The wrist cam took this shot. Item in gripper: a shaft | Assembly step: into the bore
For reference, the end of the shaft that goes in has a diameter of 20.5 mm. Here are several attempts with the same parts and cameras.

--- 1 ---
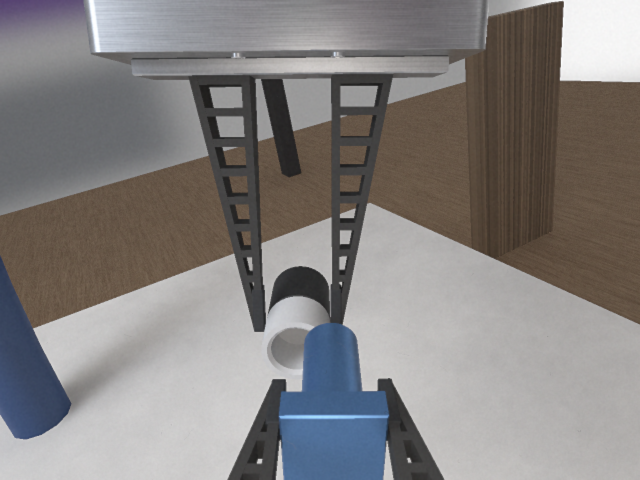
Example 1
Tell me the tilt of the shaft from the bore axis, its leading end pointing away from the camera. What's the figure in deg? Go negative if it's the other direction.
-4
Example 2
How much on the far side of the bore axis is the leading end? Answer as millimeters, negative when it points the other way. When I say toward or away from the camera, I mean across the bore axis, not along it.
-13.0
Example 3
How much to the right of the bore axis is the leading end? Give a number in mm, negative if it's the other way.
13.7
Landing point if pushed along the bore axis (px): [330, 326]
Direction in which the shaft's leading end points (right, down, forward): [0.00, -0.47, 0.88]
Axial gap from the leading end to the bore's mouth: 11.6 mm

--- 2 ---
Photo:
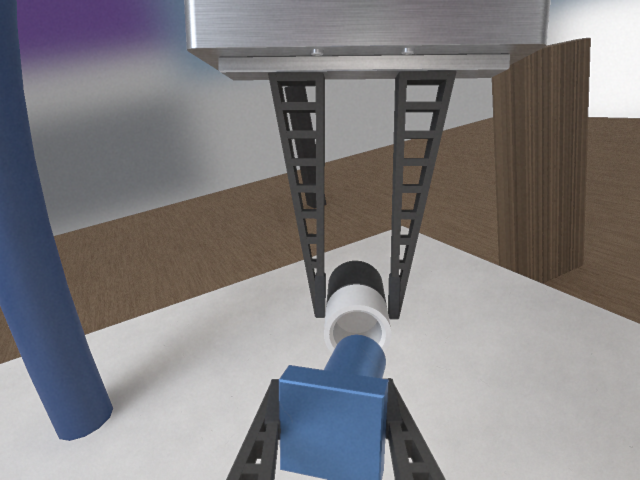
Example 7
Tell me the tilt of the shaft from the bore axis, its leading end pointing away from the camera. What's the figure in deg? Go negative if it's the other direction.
8
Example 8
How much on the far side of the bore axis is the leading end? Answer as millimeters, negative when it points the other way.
-3.0
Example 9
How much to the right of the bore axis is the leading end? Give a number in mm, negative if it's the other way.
0.3
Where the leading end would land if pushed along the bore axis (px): [357, 328]
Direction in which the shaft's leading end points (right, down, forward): [0.27, -0.21, 0.94]
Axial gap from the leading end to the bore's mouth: 22.6 mm
